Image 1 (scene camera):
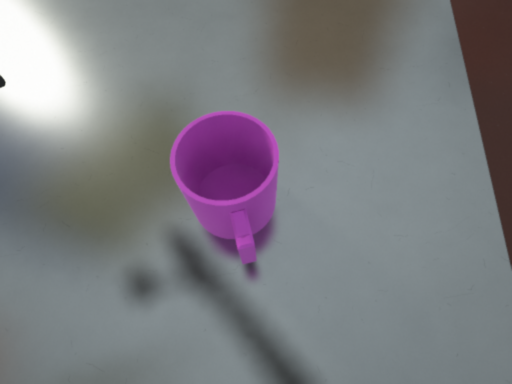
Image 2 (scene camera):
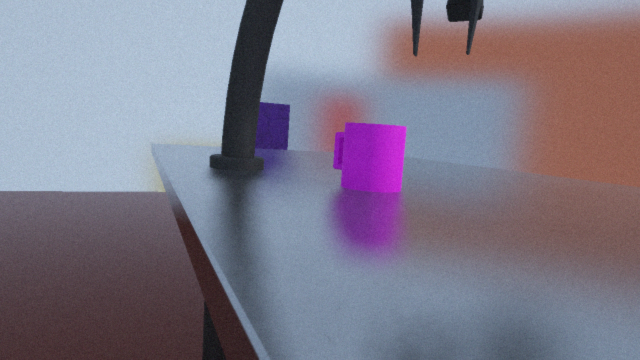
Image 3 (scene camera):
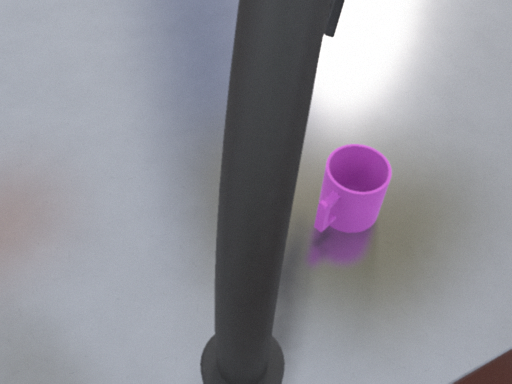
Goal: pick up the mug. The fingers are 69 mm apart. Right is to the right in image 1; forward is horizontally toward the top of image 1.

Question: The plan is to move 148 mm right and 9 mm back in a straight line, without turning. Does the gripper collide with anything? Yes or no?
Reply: No
